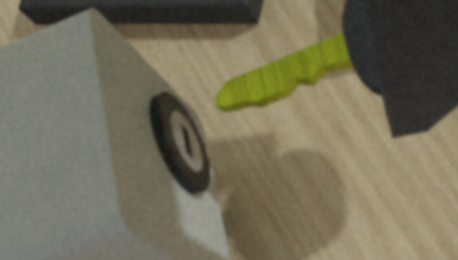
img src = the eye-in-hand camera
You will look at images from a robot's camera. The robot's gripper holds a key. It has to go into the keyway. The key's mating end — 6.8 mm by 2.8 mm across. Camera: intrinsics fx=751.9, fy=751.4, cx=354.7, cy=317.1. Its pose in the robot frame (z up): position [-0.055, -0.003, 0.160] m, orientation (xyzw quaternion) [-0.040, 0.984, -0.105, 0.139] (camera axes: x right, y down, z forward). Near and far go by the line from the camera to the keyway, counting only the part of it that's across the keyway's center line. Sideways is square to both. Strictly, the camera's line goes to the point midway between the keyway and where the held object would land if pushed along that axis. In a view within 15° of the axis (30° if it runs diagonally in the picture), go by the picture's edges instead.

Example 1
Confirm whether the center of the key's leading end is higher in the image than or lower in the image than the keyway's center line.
higher
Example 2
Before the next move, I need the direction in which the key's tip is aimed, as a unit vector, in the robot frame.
[0.94, 0.33, -0.06]
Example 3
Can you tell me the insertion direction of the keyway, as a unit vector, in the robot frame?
[0.94, 0.34, 0.00]
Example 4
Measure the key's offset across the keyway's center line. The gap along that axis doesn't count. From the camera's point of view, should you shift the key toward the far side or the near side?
The far side
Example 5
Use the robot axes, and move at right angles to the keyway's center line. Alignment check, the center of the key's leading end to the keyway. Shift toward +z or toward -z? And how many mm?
6.4 mm -z
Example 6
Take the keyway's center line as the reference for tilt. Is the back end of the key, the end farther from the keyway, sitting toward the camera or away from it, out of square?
Toward the camera
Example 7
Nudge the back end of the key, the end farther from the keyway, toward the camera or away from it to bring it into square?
Away from it
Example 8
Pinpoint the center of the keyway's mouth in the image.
(186, 141)
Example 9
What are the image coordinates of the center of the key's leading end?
(218, 104)
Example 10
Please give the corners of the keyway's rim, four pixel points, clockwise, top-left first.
(180, 123), (187, 130), (193, 159), (186, 153)
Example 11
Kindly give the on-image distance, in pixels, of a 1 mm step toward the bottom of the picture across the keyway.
5.0
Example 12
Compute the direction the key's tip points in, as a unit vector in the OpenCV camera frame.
[-0.92, 0.29, 0.25]
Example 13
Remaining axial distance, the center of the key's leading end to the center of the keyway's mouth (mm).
10.6 mm
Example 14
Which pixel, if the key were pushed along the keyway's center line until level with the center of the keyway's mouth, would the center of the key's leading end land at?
(170, 123)
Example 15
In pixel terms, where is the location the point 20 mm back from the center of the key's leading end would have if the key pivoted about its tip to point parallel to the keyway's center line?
(312, 69)
